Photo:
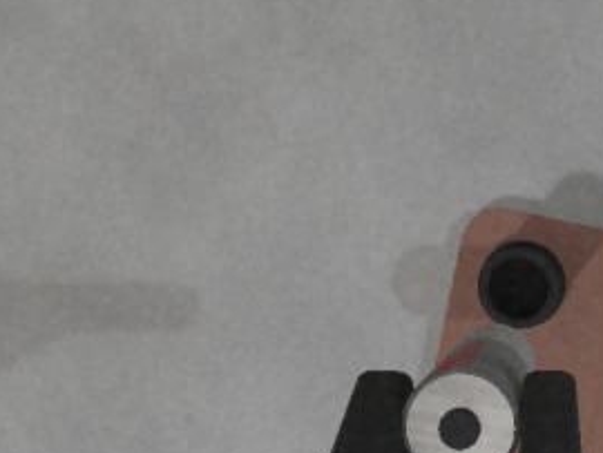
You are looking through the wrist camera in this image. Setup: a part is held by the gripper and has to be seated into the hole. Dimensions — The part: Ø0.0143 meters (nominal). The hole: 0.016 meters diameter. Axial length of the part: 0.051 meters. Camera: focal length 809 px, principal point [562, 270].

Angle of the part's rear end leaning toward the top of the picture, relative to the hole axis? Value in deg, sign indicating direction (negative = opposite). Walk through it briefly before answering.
Tip at [495, 362]
50 mm back along its center line: [460, 427]
If it were straight, that would be at [460, 427]
The difference has a component of 0.0 px toward the bottom of the picture
At about 8.31 px/mm, that's 0.0 / 8.31 = 0.0 mm
Its rear end leans asin(0.0 / 50) = 0° that way
=> 0
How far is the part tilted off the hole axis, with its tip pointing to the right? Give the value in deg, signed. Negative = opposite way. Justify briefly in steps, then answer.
Tip at [495, 362]
50 mm back along its center line: [460, 427]
If it were straight, that would be at [460, 427]
The difference has a component of 0.0 px to the right
At about 8.39 px/mm, that's 0.0 / 8.39 = 0.0 mm
Its rear end leans asin(0.0 / 50) = 0° that way
=> 0
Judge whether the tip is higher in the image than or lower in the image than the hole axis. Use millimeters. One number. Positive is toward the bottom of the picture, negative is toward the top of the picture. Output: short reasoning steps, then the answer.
Tip at [495, 362], hole at [518, 288]
Gap along the axis ≈ 69.6 mm
Pushed straight in, it lands at [517, 322]
Its miss has a component of 33.7 px toward the bottom of the picture
Scale that way ≈ 3.74 px/mm
Offset = 33.7 / 3.74 = 9.0 mm
=> +9.0
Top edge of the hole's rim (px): [518, 258]
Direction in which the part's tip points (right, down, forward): [0.00, -0.04, 1.00]
